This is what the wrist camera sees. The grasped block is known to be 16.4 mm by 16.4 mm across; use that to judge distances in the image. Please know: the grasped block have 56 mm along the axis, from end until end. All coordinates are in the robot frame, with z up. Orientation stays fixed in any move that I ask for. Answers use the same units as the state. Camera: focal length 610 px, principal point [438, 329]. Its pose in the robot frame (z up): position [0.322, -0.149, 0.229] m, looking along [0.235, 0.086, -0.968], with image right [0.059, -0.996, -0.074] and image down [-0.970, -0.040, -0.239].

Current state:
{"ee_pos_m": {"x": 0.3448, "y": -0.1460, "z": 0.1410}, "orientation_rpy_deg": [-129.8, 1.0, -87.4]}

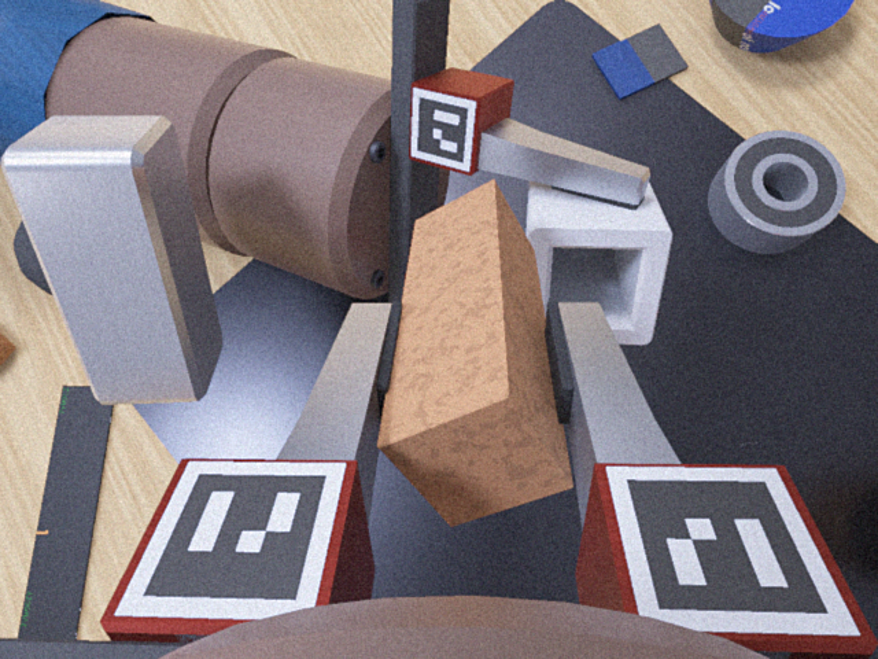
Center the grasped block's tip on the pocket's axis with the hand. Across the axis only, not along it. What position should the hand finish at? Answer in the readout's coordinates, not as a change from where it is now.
{"x": 0.3336, "y": -0.1704, "z": 0.1299}

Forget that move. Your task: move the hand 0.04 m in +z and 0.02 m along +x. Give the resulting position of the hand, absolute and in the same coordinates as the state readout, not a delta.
{"x": 0.3648, "y": -0.1460, "z": 0.1810}
